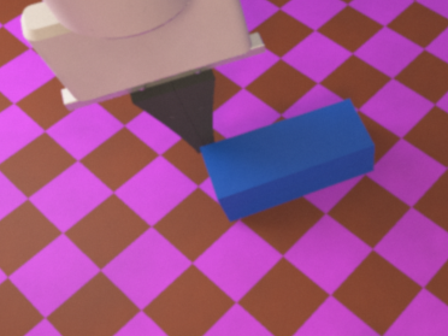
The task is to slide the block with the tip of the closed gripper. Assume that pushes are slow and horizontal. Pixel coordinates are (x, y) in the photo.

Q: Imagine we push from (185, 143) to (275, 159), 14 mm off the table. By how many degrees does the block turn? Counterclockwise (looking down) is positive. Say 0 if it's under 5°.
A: 13
